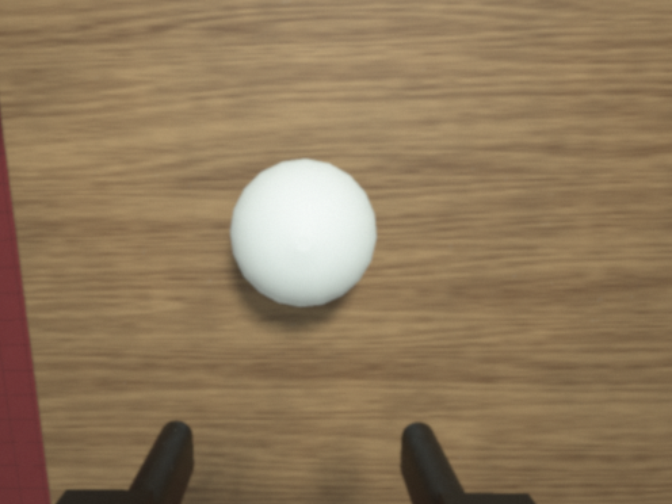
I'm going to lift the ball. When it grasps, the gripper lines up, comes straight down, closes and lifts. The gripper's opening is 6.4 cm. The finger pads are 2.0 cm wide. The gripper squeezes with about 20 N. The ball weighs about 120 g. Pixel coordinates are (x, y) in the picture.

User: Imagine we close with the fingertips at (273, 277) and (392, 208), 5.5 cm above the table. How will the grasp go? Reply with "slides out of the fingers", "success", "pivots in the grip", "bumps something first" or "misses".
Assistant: bumps something first
